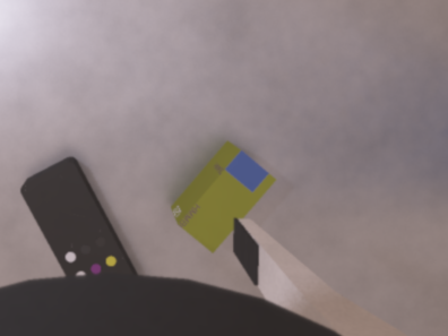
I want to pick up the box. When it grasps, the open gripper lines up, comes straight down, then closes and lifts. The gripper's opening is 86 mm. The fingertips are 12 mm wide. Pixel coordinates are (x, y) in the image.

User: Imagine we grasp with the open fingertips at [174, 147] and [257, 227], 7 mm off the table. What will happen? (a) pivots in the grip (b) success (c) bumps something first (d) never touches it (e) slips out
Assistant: b
